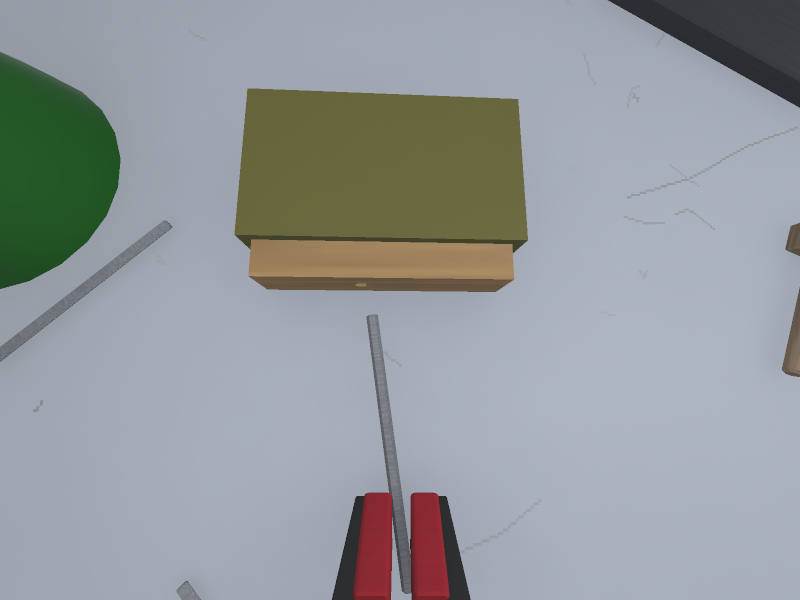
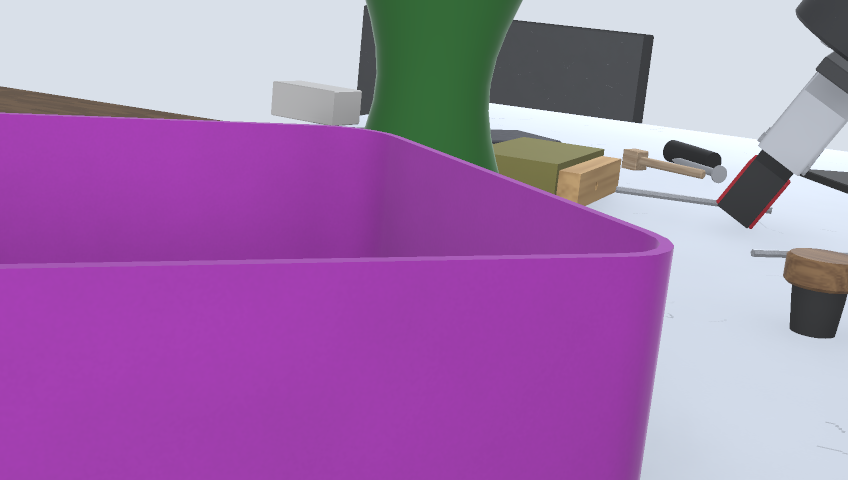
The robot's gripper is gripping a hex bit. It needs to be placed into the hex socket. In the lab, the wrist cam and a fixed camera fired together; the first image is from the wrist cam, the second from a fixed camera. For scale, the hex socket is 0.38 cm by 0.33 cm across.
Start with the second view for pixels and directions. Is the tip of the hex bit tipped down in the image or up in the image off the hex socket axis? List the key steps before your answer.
Tip at [616, 189]
50 mm back along its center line: [733, 205]
If it were straight, that would be at [731, 208]
The difference has a component of 3.1 px up in the image
At about 2.37 px/mm, that's 3.1 / 2.37 = 1.3 mm
Its tail end leans asin(1.3 / 50) = 1° that way, so its tip points down in the image
Final answer: Down
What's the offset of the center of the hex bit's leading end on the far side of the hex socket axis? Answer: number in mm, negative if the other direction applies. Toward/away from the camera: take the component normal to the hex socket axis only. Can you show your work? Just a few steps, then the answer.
The second view: tip at [616, 189], hex socket at [596, 186]
The first view: tip at [372, 315], hex socket at [362, 285]
Let g be the gap along the axis, d the offset away from the second view's camera, and s the offset downward in the second view
s ≈ -0.1 mm
In the second view it looks 8.6 mm out along the axis: 0.97 g + 0.25 d = 8.6
In the first view it looks 2.7 mm across the axis (right is positive): 0.99 d - 0.11 s = 2.7
Solving: g = 8.2 mm, d = 2.7 mm
Final answer: 2.7
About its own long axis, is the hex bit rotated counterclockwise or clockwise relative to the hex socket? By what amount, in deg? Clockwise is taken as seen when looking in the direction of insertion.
Hard to tell from this view: probably between 23° clockwise and 10° counterclockwise. I'd look again from closer, or from another side.
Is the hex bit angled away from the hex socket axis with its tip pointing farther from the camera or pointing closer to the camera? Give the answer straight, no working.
Closer
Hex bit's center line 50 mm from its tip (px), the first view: [398, 517]
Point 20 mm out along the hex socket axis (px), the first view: [360, 360]
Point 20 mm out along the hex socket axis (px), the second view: [641, 193]
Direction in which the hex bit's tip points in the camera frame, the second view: [-0.96, -0.15, 0.25]
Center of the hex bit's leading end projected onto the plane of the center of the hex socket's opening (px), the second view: [598, 186]
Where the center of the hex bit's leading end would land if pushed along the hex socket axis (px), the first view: [372, 285]
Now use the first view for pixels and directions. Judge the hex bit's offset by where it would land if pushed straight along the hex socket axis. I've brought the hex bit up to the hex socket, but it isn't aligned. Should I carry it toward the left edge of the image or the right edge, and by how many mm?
The left edge, 2.7 mm
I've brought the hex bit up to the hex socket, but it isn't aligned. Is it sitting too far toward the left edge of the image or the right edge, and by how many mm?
The right edge, 2.7 mm
